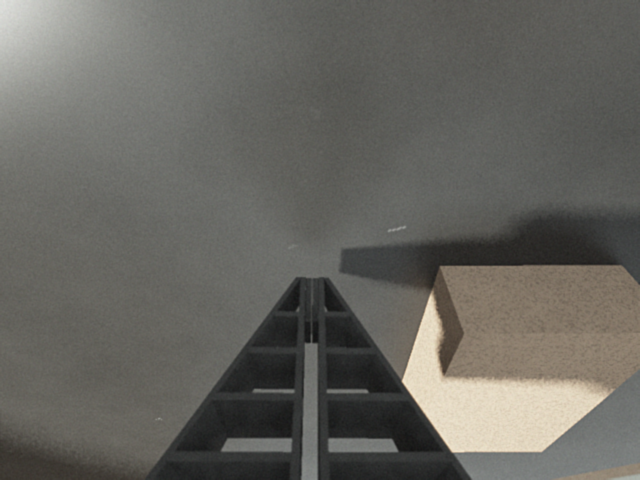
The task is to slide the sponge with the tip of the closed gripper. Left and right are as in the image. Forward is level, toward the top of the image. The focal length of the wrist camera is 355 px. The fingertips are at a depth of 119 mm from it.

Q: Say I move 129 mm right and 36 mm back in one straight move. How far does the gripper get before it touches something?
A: About 37 mm

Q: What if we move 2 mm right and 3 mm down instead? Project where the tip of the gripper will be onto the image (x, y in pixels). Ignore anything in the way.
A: [319, 283]

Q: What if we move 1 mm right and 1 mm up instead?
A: [315, 291]

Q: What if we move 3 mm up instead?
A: [312, 297]
